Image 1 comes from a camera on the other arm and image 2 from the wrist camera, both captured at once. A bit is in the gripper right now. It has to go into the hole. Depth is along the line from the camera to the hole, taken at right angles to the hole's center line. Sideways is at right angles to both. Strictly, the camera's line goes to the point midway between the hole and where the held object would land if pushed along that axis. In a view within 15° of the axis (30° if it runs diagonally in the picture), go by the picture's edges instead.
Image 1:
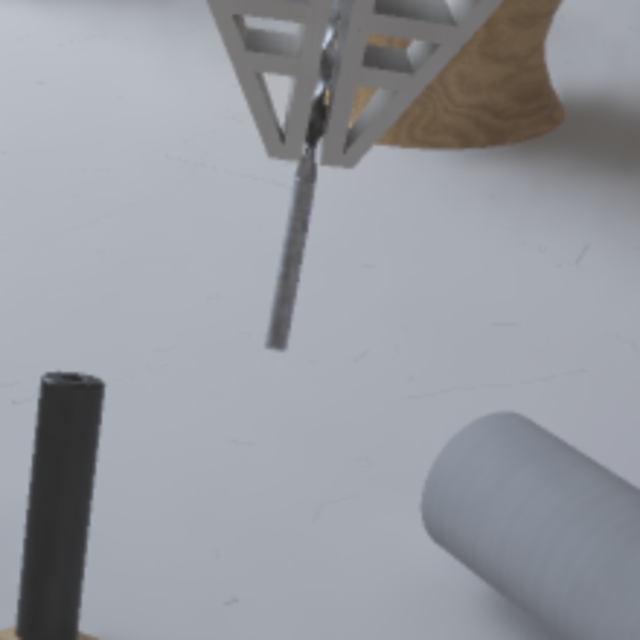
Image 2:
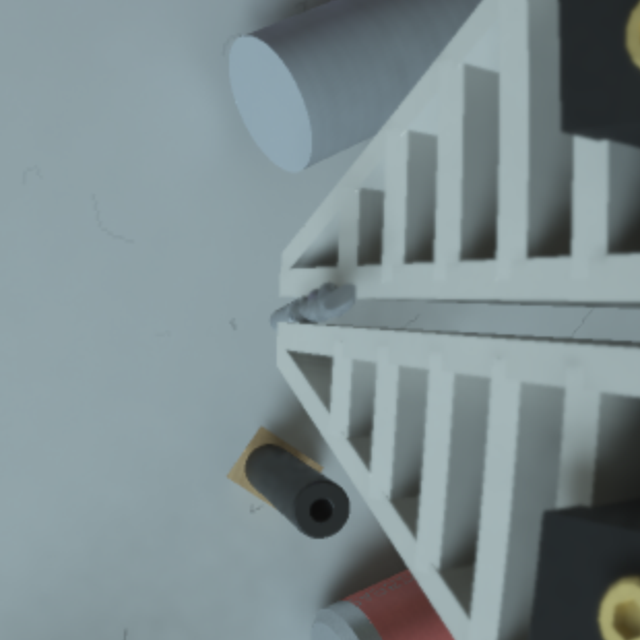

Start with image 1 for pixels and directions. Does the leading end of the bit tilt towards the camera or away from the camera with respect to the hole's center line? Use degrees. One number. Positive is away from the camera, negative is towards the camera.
-8
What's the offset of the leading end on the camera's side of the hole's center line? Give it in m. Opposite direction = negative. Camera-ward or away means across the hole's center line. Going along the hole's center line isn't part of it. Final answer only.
-0.009
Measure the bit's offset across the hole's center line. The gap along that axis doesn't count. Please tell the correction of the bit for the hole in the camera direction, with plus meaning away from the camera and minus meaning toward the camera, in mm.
-9 mm
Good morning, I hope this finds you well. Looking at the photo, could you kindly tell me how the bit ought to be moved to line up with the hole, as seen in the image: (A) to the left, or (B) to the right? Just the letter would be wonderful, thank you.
A
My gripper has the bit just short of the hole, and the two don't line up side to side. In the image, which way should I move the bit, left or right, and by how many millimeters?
Left, 26 mm
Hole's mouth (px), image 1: (73, 378)
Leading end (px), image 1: (275, 350)
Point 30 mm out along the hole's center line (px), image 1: (101, 147)
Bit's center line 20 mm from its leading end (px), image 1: (301, 205)
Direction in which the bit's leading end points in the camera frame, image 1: [-0.17, 0.98, -0.03]
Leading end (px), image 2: (281, 320)
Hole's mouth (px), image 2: (321, 510)
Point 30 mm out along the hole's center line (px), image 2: (391, 564)
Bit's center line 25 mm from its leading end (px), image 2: (302, 312)
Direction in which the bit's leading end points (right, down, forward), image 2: [0.01, 0.08, 1.00]
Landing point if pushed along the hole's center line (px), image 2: (272, 320)
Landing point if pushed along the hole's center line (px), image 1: (269, 390)
